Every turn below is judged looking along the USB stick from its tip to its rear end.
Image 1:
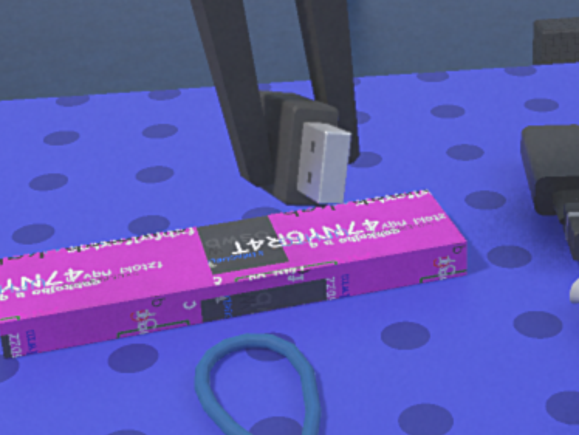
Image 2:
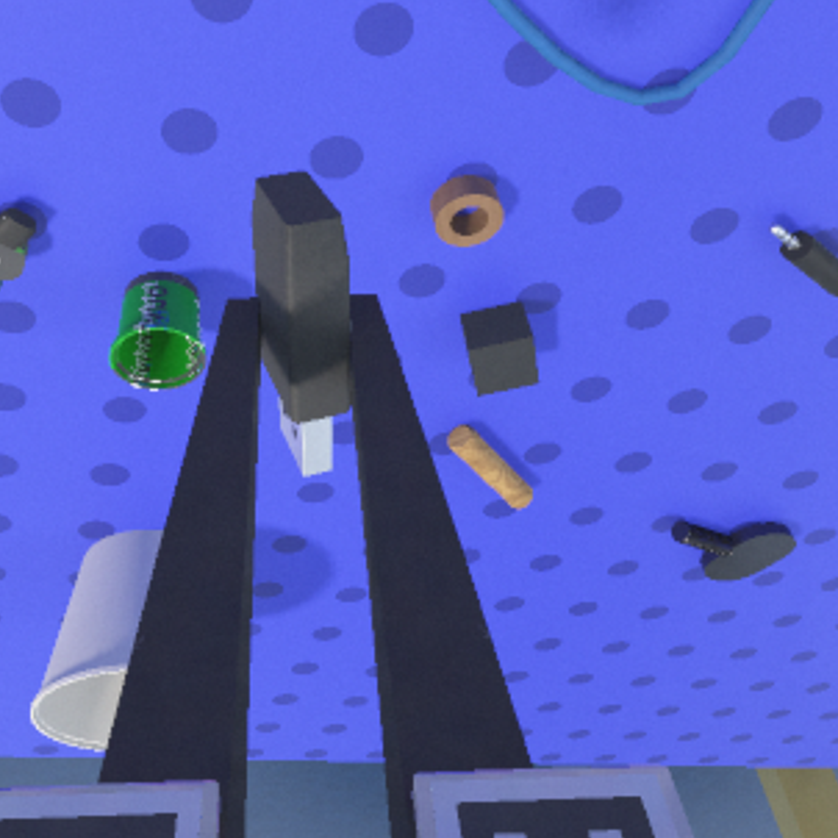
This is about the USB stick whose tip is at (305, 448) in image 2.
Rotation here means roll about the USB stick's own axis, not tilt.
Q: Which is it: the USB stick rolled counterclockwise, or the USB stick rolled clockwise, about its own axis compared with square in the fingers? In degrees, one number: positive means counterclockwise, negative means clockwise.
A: -17
